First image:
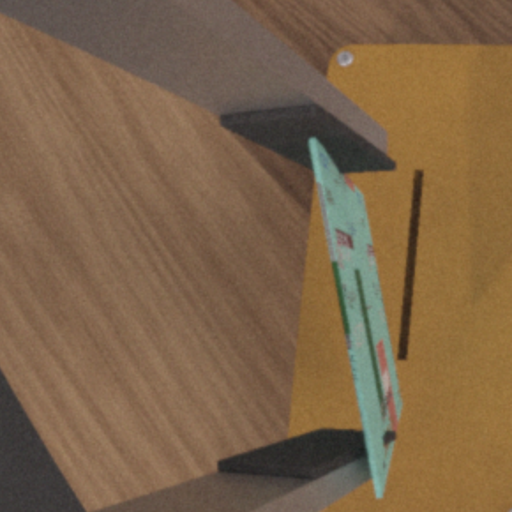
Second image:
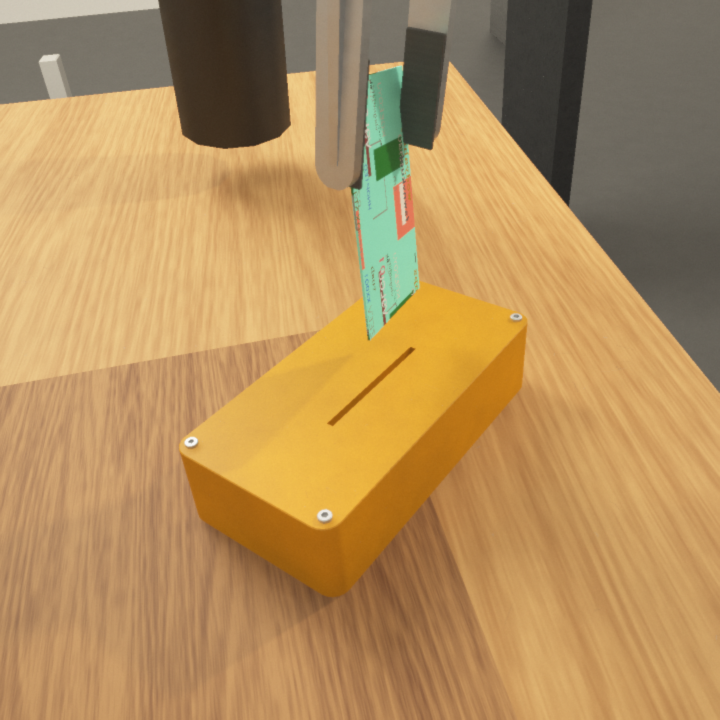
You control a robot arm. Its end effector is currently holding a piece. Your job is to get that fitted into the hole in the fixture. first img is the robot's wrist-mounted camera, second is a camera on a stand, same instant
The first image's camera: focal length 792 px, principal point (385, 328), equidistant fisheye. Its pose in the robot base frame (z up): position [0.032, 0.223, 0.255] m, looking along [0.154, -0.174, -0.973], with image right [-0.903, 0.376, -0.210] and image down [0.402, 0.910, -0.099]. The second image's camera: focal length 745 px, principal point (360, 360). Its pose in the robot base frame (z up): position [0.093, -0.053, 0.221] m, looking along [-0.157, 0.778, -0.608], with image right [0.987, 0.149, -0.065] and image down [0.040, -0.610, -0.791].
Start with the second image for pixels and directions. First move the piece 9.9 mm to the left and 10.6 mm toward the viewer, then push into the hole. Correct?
No. Swing the piece's rear end 2° to the right and 13° toward the viewer, pivoting on its tip. Roll it 15° clockwise, as seen from its rear end. Then make that move, and guide it straight in.
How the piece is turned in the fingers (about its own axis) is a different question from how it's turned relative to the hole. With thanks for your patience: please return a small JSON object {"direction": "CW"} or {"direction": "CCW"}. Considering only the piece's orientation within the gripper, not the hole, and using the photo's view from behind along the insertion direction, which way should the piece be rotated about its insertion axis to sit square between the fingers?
{"direction": "CW"}
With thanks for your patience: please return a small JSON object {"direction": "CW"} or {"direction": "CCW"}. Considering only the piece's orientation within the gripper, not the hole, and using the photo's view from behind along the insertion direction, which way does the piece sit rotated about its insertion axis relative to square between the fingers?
{"direction": "CCW"}
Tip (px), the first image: (381, 300)
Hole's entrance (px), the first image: (410, 262)
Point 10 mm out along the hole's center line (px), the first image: (404, 256)
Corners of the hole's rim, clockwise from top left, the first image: (414, 169), (423, 169), (406, 360), (397, 359)
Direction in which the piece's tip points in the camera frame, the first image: [0.05, -0.07, 1.00]
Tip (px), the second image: (395, 312)
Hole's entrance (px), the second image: (373, 384)
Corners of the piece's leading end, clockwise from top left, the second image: (416, 289), (418, 289), (371, 339), (369, 339)
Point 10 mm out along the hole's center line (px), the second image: (372, 363)
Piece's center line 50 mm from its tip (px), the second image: (383, 181)
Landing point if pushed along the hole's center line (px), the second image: (397, 366)
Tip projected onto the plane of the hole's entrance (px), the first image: (400, 312)
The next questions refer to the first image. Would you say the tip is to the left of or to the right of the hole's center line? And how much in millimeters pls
Left, 2.9 mm
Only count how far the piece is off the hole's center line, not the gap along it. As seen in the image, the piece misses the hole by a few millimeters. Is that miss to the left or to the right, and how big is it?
To the left, 2.9 mm
